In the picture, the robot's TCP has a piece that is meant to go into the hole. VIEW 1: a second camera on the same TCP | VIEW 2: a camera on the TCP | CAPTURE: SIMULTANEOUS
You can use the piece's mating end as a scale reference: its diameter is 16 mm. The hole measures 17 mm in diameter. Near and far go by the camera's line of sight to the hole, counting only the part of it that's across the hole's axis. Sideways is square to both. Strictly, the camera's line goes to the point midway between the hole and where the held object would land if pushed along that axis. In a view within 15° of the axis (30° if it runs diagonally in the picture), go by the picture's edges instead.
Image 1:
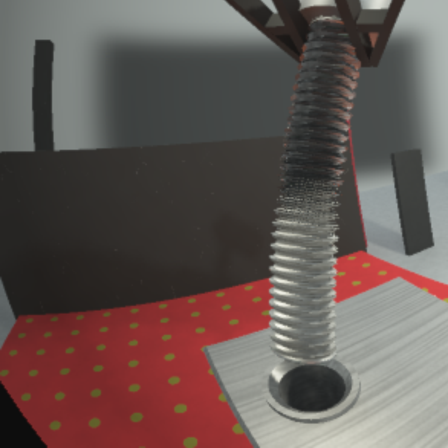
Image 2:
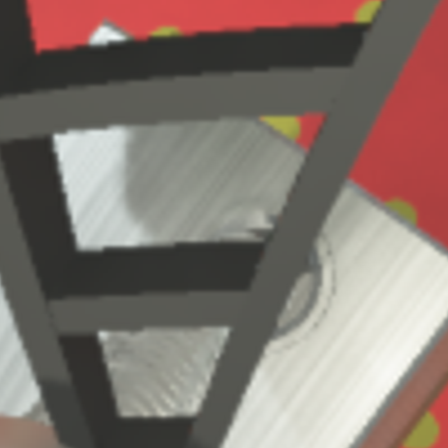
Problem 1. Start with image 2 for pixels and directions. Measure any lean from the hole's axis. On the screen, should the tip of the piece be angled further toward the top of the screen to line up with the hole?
No
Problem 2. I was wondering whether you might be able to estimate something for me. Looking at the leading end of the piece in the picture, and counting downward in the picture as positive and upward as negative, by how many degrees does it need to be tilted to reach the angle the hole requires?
+23°
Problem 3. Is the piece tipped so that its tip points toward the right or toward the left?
Its tip points toward the right.
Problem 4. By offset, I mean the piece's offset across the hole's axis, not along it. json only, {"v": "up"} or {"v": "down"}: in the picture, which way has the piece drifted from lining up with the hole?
{"v": "down"}
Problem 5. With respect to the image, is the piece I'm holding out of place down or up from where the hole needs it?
down
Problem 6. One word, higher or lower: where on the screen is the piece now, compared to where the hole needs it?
lower
